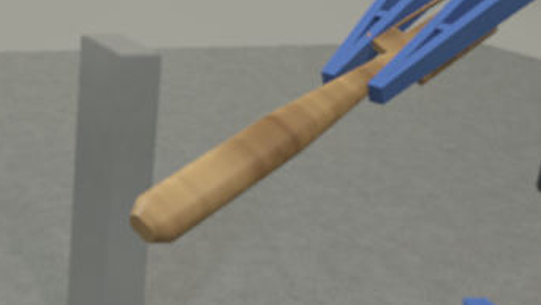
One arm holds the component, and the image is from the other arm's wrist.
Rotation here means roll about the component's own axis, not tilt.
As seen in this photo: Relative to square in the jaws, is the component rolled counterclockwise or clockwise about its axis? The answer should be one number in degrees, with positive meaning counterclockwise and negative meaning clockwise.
-27
